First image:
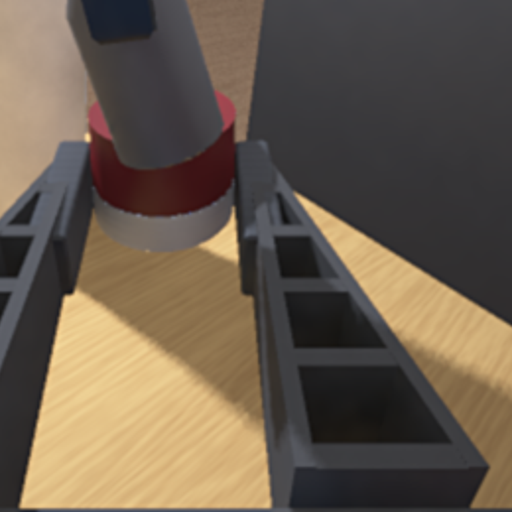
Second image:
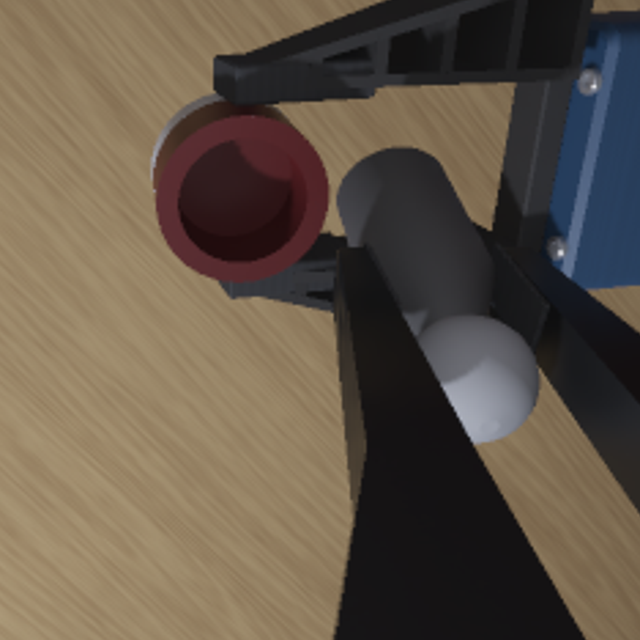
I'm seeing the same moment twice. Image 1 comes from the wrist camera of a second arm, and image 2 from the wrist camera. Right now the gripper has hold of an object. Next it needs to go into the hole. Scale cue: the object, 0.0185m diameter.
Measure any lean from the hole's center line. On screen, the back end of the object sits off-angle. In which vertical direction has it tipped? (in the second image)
Down
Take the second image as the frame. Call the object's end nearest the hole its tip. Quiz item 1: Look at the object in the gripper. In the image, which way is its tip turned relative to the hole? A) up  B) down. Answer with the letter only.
A
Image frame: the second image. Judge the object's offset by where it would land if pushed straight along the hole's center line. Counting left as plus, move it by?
24 mm
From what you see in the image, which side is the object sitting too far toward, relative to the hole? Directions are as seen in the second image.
The right
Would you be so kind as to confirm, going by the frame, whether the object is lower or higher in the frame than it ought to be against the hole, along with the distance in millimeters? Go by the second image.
Higher, 4 mm
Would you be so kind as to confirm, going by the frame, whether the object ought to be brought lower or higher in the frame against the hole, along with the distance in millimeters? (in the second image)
Lower, 4 mm
